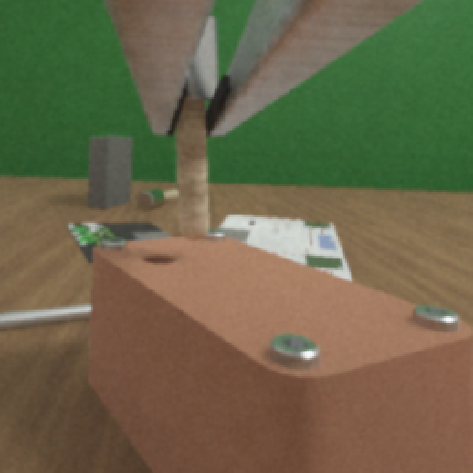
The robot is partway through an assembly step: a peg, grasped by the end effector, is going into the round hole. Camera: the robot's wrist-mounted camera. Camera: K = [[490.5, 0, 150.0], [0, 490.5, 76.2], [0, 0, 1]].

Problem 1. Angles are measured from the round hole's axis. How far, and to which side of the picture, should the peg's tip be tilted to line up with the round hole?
3° to the left
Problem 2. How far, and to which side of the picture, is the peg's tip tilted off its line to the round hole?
3° to the right
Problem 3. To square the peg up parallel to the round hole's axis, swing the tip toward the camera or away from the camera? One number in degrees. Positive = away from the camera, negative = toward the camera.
-1
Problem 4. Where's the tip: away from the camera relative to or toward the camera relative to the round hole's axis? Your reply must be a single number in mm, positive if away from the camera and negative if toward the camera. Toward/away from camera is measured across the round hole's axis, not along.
1
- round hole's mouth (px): x=159, y=258
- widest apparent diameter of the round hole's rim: 32 px
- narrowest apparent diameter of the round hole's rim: 9 px
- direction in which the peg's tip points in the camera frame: [0.02, 1.00, -0.09]
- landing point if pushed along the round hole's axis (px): x=193, y=259
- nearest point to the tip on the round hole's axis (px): x=159, y=240
